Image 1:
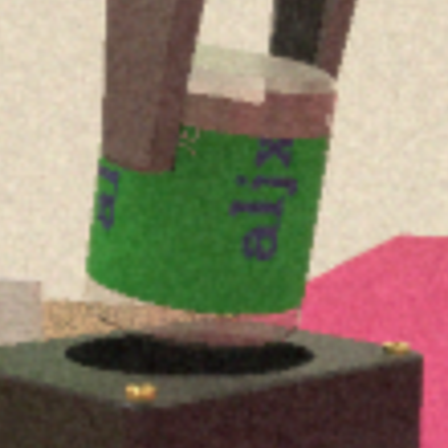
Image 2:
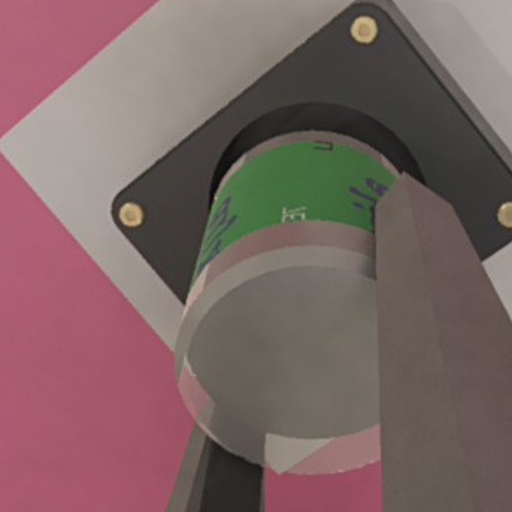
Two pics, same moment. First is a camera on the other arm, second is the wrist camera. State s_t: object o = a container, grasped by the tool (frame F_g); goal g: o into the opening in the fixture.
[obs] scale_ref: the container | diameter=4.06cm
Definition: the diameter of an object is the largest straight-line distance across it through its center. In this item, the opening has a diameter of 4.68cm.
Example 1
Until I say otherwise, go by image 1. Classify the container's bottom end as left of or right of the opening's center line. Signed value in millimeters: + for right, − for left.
-0.1
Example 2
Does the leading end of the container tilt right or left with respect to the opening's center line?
Left
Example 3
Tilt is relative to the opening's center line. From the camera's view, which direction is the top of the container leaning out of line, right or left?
Right
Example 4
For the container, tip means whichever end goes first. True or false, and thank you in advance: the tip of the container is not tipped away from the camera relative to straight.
False
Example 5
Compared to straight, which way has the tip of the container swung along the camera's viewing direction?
Away from the camera
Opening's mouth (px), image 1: [190, 353]
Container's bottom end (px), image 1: [190, 318]
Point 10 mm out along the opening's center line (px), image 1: [191, 300]
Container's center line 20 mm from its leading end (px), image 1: [205, 214]
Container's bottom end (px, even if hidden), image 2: [313, 221]
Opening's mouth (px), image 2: [317, 211]
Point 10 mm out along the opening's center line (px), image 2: [311, 227]
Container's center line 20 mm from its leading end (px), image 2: [312, 273]
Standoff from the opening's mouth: 6.5 mm
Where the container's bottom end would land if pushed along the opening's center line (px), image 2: [317, 211]
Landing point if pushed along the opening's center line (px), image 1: [189, 352]
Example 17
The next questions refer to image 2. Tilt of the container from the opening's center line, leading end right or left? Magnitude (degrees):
9° left
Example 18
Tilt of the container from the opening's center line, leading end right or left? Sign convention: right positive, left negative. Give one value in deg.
-9
